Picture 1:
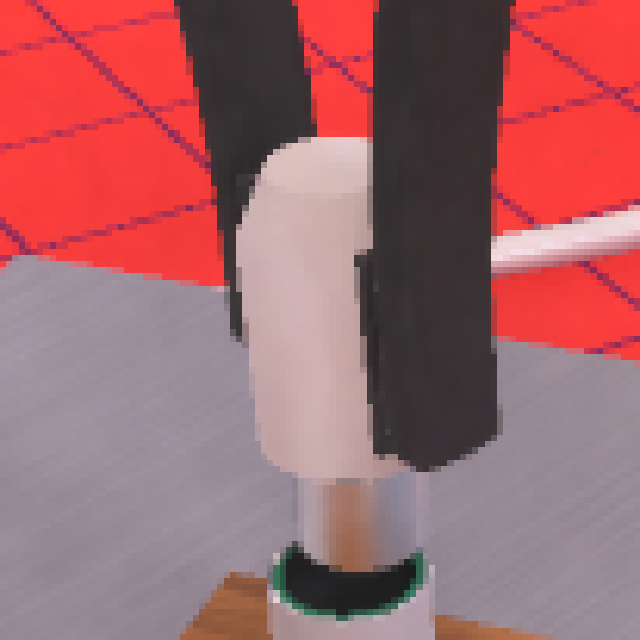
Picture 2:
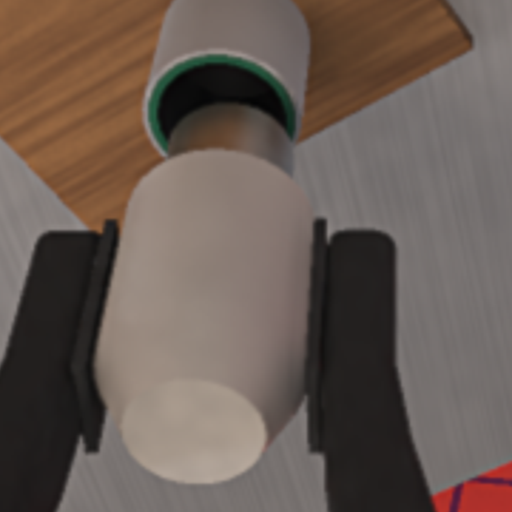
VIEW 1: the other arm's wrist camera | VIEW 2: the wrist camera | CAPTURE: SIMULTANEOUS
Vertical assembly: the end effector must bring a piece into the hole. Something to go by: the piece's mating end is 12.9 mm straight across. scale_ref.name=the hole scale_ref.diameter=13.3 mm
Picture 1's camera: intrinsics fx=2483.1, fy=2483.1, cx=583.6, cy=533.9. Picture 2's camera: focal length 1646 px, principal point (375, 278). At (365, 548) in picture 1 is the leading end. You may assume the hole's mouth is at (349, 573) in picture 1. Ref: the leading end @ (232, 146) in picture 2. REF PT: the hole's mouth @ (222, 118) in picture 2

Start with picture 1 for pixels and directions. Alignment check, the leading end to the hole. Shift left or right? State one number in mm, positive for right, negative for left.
-1.8
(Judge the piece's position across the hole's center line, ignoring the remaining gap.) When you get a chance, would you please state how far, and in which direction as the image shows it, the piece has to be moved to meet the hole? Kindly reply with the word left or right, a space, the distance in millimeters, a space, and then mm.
left 1.8 mm
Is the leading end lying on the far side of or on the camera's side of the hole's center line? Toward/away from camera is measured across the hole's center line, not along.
far side
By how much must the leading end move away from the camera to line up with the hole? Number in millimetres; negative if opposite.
-2.3
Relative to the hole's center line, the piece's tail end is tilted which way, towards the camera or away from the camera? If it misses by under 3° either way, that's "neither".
neither
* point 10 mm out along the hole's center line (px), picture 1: (343, 489)
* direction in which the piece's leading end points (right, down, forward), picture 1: [0.03, 0.82, 0.58]
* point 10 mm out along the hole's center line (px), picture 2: (211, 175)
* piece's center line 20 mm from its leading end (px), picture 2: (216, 267)
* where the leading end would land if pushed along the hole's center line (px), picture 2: (233, 140)
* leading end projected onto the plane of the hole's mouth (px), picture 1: (366, 558)
